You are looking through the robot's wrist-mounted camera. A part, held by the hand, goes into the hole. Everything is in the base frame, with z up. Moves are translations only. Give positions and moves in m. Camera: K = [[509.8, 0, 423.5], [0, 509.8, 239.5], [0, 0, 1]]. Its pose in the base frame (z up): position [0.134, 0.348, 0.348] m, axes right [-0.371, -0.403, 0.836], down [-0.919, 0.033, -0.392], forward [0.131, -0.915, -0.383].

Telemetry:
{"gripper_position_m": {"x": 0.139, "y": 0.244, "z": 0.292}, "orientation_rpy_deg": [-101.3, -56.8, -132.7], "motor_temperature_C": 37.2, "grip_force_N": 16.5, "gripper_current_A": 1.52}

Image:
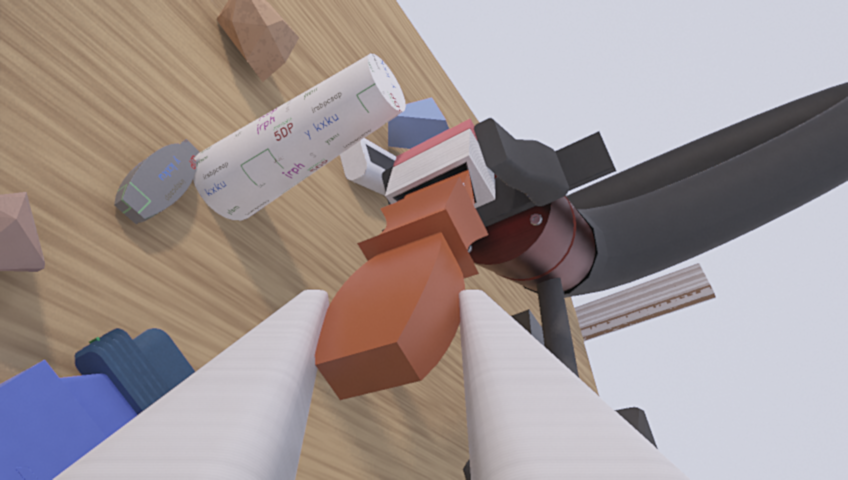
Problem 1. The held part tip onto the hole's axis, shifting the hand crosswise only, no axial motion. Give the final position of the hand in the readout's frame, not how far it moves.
{"x": 0.139, "y": 0.244, "z": 0.290}
